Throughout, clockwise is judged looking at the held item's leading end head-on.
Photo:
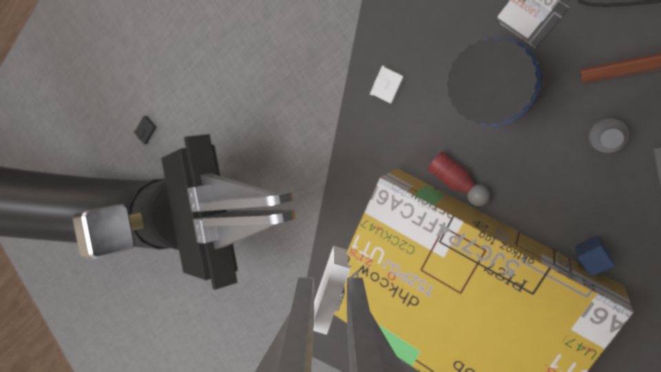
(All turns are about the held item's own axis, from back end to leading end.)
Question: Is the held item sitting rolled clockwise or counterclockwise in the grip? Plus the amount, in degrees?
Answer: 18.1° counterclockwise
